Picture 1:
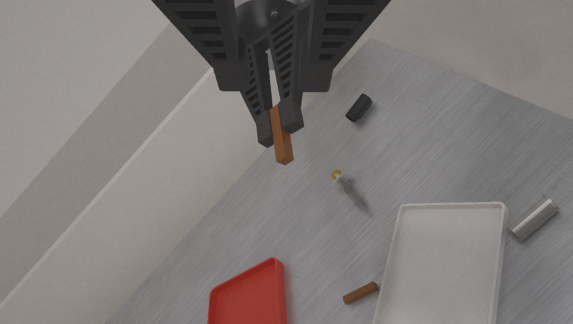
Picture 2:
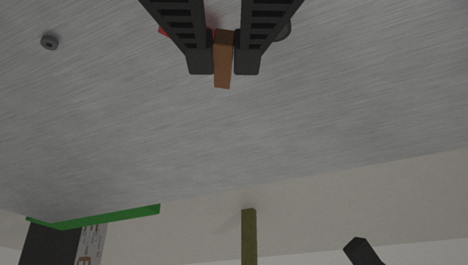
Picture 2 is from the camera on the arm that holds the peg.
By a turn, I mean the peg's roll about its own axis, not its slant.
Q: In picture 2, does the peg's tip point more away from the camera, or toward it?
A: Away
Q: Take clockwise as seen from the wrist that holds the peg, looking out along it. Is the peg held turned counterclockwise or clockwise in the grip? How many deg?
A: Clockwise, 8°
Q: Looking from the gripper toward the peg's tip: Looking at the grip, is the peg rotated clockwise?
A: Yes
